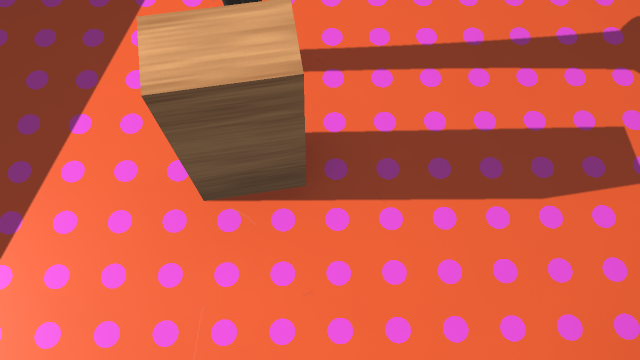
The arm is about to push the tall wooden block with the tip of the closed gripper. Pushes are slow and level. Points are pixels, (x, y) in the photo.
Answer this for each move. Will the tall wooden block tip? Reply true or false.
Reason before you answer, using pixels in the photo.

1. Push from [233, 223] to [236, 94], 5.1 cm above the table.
Center of mass: [238, 118]
The push is 5.1 cm up, and the edge of the base is 1.2 cm past the center of mass.
Tipping takes table friction over about 0.2, and most tables have more.
Answer: true
